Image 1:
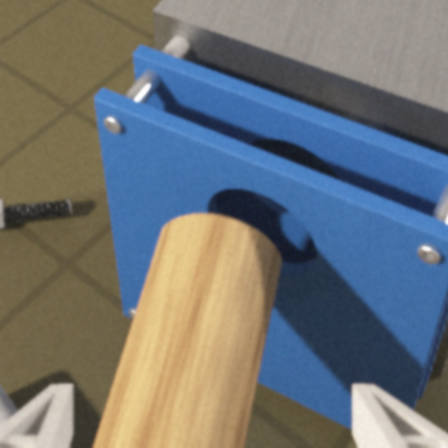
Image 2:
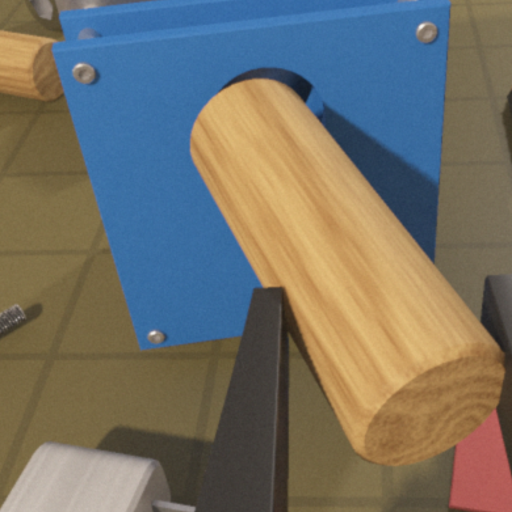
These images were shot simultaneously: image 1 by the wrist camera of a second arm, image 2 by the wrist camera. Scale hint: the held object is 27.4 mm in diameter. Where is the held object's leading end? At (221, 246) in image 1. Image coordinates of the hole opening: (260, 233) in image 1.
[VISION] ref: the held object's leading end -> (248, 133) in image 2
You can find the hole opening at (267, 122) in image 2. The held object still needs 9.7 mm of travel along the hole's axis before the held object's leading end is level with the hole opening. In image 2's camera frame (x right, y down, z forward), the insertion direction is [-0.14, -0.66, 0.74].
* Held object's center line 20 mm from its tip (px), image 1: (200, 327)
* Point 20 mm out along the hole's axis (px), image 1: (219, 300)
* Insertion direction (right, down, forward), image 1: [0.50, -0.60, 0.62]
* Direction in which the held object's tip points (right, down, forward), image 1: [0.25, -0.71, 0.65]
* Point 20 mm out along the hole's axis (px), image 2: (277, 169)
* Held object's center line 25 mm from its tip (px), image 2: (291, 197)
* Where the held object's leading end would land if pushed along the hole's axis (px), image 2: (244, 111)
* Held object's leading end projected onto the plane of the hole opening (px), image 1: (241, 215)
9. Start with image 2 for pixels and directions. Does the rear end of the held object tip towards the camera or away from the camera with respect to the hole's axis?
Away
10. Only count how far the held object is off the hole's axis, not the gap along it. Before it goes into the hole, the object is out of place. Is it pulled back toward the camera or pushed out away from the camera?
Pulled back
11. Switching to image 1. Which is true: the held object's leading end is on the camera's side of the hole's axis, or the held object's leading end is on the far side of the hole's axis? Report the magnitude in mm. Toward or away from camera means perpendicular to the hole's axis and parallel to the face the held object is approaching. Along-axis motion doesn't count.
1.9 mm to the camera's side
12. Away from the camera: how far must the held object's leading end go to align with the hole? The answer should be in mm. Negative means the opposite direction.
1.9
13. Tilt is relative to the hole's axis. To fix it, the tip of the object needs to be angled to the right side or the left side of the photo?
It needs to be angled to the right side.
